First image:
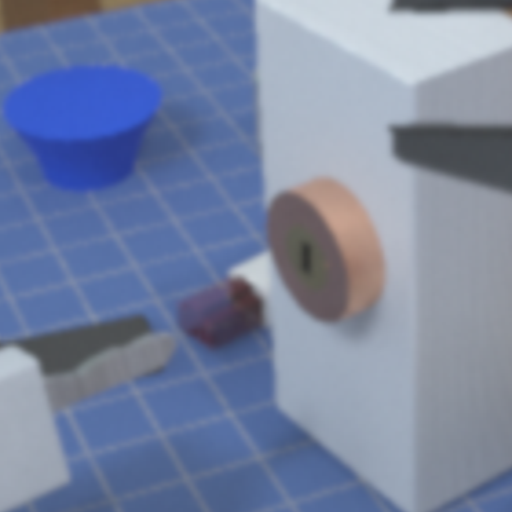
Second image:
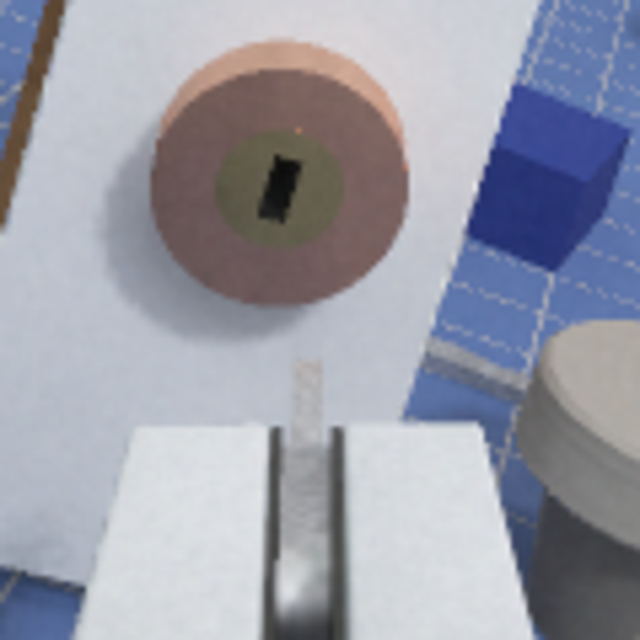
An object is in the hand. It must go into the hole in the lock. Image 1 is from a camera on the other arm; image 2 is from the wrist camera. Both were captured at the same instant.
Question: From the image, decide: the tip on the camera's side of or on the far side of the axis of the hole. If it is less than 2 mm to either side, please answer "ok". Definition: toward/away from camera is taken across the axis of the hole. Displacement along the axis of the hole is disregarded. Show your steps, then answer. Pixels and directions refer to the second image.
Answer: The second image: tip at (307, 368), hole at (279, 189)
The first image: tip at (172, 339), hole at (306, 258)
Let g be the gap along the axis, d the offset away from the second image's camera, and s the offset to the right in the second image
s ≈ 2.9 mm
In the second image it looks 14.3 mm out along the axis: 0.4 g + 0.92 d - 0.02 s = 14.3
In the first image it looks 25.1 mm out along the axis: 0.88 g + 0.19 d - 0.44 s = 25.1
Solving: g = 29.4 mm, d = 2.8 mm
=> far side

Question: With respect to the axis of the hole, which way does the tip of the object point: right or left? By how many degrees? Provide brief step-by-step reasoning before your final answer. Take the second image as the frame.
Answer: Tip at (307, 368)
30 mm back along its center line: (304, 584)
If it were straight, that would be at (304, 584)
The difference has a component of 0.0 px right
At about 14.92 px/mm, that's 0.0 / 14.92 = 0.0 mm
Its tail end leans asin(0.0 / 30) = 0° that way
=> 0 degrees

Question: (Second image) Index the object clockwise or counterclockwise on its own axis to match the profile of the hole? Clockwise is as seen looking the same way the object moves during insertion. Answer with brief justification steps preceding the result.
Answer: Across its tip, its midline runs from (293, 368) to (321, 368)
Matched to the hole, that would run from (294, 365) to (321, 372)
So it's rolled about 16° counterclockwise
=> clockwise

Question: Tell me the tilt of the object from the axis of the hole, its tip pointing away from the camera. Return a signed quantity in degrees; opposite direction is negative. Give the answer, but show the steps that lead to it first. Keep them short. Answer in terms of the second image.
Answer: If it were straight, the object would be seen about 28° from end-on
It's seen about 28° from end-on
Its tail end leans 28 - 28 = 0°
=> 0
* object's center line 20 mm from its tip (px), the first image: (64, 385)
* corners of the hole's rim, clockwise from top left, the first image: (301, 238), (310, 245), (312, 277), (302, 270)
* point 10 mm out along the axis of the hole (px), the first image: (258, 278)
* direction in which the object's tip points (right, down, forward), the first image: [0.78, -0.28, 0.56]
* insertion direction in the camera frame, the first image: [0.78, -0.28, 0.56]
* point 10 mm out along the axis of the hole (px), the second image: (277, 234)
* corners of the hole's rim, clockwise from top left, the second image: (275, 154), (303, 162), (284, 223), (256, 216)
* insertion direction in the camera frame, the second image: [-0.06, -0.23, 0.97]
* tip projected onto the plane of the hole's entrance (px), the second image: (309, 218)
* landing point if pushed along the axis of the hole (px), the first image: (319, 277)

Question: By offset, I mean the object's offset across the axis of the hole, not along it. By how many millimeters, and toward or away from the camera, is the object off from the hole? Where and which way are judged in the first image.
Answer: 1.4 mm toward the camera.

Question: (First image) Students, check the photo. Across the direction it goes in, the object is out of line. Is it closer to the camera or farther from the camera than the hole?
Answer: Closer
